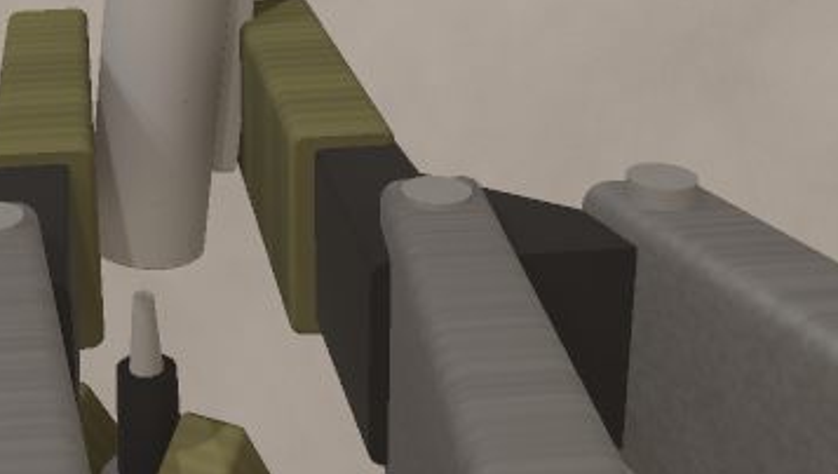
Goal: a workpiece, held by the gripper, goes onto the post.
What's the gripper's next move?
Swing the workpiece's tail end 7° to the left, pivoting on its leading end. Shift the workpiece 14 mm further from the camera. Then slide it straight on.
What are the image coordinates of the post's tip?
(143, 295)
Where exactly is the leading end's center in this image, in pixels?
(145, 244)
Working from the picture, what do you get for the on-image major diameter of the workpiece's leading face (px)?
118 px
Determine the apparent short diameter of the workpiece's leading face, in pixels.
49 px
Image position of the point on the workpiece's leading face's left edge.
(86, 240)
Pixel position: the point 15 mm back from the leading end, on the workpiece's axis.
(157, 109)
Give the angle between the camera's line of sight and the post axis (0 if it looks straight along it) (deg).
62°
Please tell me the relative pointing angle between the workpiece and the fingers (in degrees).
92°
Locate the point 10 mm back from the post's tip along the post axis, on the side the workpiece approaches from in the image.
(139, 217)
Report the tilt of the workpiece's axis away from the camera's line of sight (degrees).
66°
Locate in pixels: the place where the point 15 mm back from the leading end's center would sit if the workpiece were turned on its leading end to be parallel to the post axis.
(139, 110)
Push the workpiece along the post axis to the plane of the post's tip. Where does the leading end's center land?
(150, 358)
